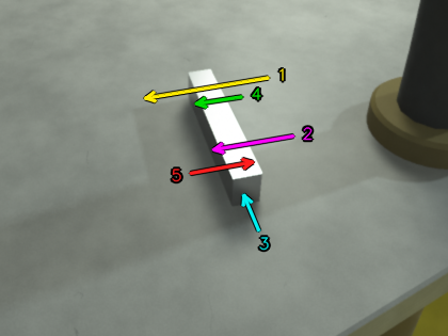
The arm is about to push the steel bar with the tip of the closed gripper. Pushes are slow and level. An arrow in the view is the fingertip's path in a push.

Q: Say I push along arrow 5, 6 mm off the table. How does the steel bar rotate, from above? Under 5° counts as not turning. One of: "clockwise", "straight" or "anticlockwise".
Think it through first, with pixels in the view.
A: The push goes from [191, 173] to [252, 162].
In the view, it goes mostly right.
The center of mass is at [220, 130]. Projected to the push's height, it's at [219, 136].
The push's line passes below the center of mass.
Pushing right, below the center of mass, turns it counterclockwise.
Answer: anticlockwise
